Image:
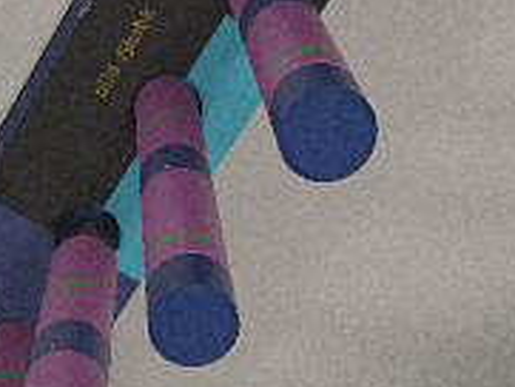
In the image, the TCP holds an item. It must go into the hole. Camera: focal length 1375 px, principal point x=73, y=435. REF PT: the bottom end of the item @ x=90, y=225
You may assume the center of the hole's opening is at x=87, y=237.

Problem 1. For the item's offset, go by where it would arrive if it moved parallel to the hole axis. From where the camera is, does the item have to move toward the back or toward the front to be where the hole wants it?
back
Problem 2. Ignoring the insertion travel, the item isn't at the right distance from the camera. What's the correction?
Move it farther from the camera.
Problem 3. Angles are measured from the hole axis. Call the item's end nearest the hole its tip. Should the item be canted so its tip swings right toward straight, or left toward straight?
Left
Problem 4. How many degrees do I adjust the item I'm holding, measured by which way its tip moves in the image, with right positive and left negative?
-2°
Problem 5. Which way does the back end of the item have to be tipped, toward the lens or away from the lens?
Away from the lens
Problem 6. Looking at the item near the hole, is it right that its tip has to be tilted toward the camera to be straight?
Yes
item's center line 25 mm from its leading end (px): x=84, y=268
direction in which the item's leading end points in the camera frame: [0.05, -0.43, 0.90]
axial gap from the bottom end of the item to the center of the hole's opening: 6.1 mm
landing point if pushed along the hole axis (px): x=90, y=214
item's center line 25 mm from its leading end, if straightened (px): x=88, y=277
